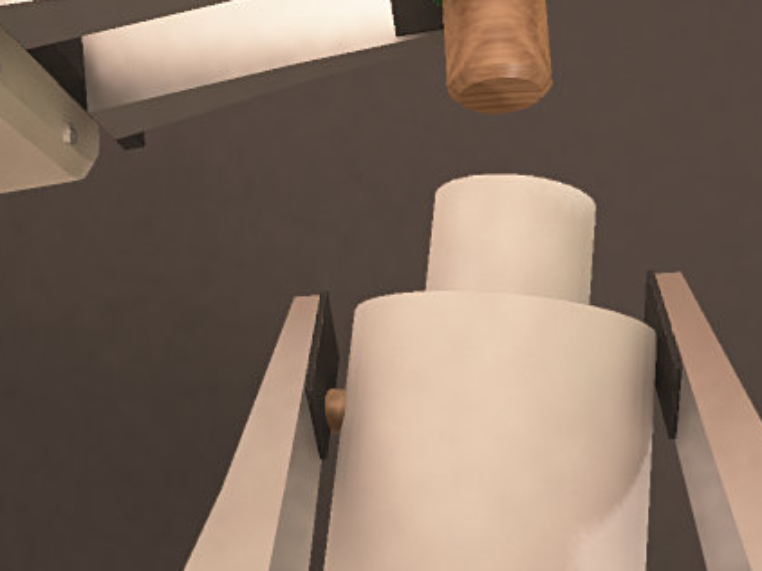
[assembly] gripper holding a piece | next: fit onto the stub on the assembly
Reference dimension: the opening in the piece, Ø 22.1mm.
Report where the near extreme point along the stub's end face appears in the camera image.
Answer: (499, 77)
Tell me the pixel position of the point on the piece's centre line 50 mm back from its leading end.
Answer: (491, 483)
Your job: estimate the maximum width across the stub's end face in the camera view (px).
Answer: 84 px
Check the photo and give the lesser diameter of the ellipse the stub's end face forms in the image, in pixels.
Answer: 36 px
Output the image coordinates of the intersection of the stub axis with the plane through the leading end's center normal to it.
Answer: (509, 217)
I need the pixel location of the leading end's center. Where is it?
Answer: (515, 201)
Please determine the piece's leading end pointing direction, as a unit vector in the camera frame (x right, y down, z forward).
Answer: [0.10, -0.97, 0.23]
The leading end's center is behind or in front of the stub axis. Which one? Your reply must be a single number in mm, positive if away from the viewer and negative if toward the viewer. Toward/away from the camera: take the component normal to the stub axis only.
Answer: -9.1
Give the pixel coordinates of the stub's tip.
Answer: (500, 96)
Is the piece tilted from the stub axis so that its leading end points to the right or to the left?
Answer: right
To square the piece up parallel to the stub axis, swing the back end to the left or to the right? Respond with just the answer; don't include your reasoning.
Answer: right
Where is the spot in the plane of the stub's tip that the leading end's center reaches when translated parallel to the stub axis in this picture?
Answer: (505, 75)
